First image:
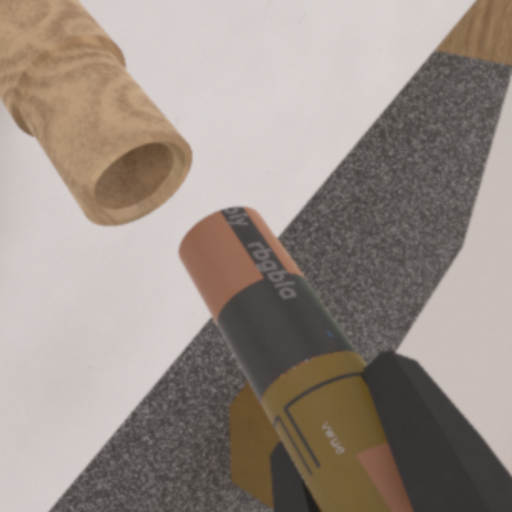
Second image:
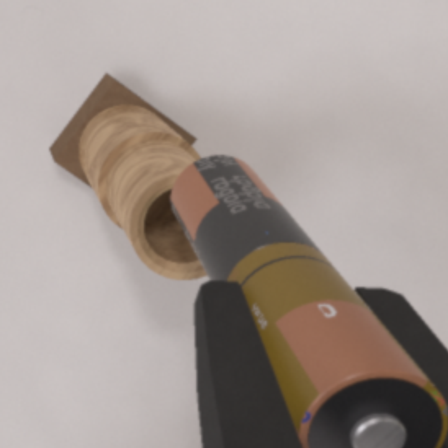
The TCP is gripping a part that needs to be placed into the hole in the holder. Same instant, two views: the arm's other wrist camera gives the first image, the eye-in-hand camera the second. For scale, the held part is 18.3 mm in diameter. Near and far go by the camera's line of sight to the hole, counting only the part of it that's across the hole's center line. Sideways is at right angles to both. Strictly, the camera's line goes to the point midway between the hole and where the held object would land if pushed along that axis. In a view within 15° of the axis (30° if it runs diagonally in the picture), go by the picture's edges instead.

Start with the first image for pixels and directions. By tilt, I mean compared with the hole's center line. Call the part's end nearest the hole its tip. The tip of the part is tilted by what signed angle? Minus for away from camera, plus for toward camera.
-7.2°
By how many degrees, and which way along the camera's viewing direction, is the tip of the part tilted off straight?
7.2° away from the camera
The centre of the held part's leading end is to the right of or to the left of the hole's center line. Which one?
Right
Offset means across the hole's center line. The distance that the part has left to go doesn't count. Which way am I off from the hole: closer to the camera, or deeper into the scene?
Deeper into the scene.
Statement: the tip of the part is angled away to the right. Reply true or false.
true
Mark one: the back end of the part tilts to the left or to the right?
left
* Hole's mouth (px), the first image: [138, 182]
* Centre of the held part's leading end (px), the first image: [219, 237]
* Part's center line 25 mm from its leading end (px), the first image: [282, 337]
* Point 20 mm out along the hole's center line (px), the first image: [190, 254]
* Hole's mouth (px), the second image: [186, 227]
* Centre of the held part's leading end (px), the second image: [215, 194]
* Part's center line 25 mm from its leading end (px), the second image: [258, 259]
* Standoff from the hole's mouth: 15 mm
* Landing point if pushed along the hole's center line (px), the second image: [193, 173]
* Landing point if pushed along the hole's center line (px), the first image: [180, 187]
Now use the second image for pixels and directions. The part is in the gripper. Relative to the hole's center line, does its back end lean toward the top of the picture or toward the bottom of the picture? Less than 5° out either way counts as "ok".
Down
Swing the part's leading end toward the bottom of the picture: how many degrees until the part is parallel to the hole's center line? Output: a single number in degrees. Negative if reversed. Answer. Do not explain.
8.7
